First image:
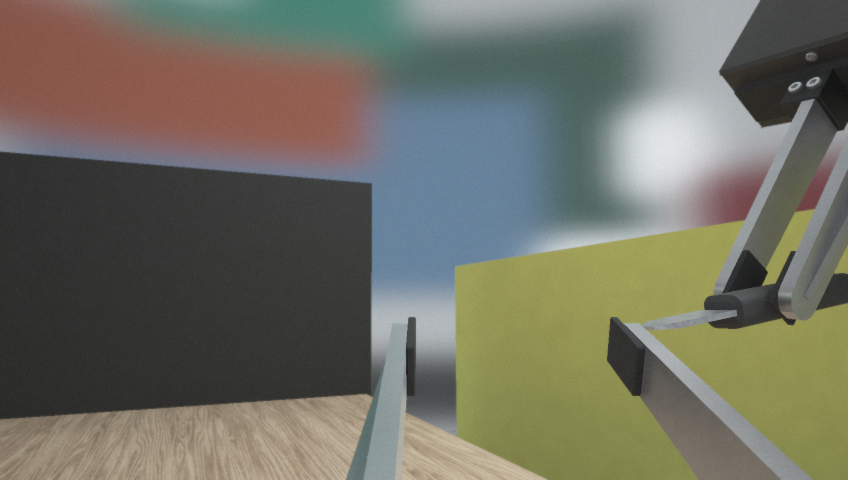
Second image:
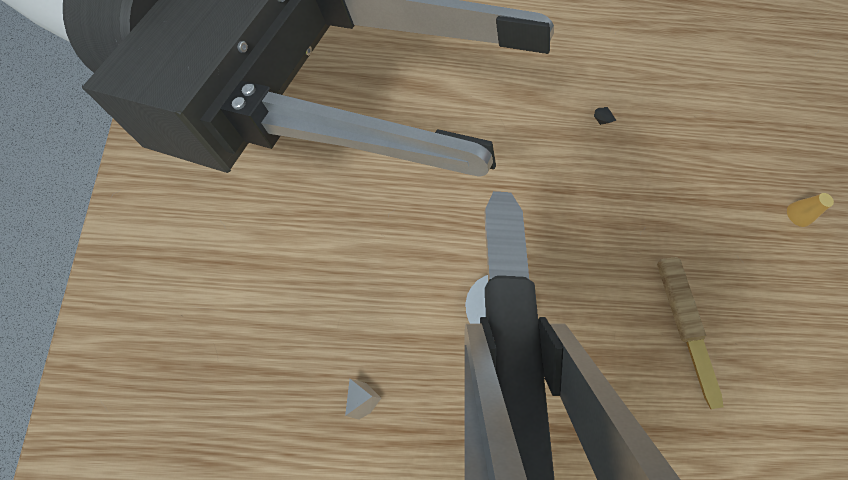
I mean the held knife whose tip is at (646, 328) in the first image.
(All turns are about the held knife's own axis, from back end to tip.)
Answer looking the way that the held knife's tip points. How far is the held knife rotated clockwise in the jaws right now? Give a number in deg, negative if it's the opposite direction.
7
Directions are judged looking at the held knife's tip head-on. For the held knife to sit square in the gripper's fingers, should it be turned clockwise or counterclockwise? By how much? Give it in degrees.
clockwise, 7°
